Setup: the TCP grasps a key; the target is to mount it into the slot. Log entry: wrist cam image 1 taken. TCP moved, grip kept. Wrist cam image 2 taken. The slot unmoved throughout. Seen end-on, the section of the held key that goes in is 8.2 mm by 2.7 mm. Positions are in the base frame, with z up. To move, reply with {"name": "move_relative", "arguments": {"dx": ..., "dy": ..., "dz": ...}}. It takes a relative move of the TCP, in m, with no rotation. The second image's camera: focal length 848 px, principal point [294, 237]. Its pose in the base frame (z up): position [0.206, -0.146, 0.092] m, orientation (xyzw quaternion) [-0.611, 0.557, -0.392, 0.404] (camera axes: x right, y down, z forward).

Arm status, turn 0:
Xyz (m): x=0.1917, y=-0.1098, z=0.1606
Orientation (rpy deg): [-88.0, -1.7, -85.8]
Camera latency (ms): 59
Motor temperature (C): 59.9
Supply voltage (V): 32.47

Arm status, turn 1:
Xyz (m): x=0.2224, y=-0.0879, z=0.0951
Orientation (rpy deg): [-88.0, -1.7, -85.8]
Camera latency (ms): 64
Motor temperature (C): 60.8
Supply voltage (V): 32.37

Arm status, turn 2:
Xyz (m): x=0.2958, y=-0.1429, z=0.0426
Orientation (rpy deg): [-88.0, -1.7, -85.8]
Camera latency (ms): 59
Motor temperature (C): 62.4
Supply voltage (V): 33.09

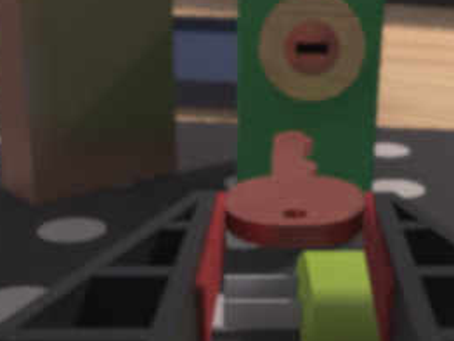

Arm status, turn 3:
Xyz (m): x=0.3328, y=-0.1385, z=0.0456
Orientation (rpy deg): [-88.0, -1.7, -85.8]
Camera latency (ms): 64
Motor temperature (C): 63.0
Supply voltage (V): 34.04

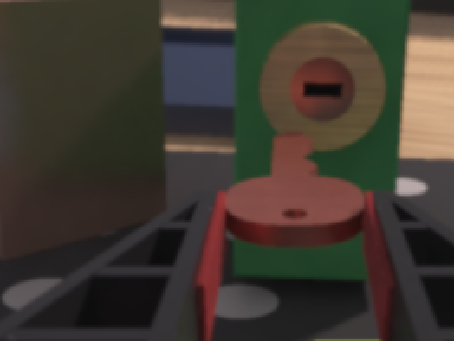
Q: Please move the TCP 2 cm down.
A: {"name": "move_relative", "arguments": {"dx": 0.0000, "dy": 0.0000, "dz": -0.0200}}

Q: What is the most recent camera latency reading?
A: 64 ms

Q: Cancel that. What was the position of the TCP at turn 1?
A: x=0.2224, y=-0.0879, z=0.0951
